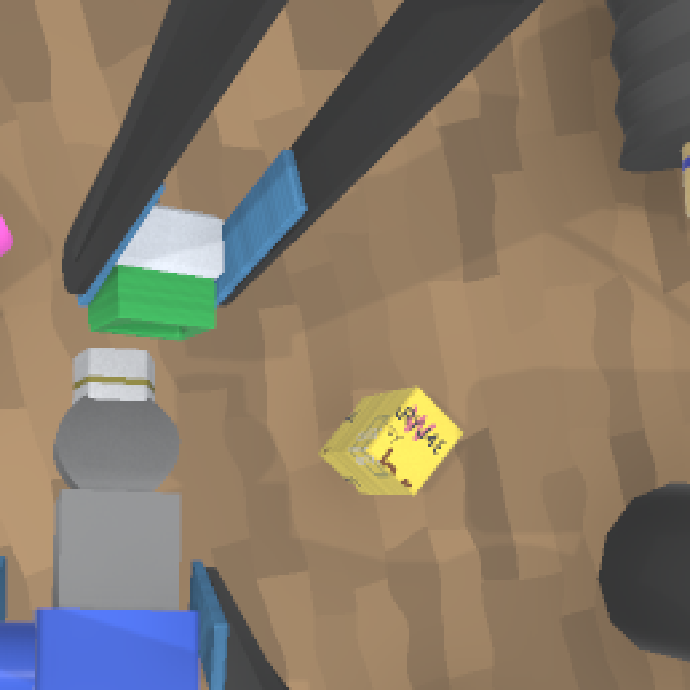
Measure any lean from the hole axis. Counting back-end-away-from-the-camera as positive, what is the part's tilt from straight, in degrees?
-7 degrees
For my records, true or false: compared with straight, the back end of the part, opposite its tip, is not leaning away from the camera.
True
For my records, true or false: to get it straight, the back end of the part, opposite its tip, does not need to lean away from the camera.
False
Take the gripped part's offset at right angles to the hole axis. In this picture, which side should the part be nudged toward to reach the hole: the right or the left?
It should be nudged toward the right.
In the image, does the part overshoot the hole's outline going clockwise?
No.
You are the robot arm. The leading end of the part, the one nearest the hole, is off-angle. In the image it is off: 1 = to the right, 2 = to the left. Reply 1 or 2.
1
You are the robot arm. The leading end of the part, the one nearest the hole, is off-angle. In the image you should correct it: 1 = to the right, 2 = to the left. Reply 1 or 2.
2
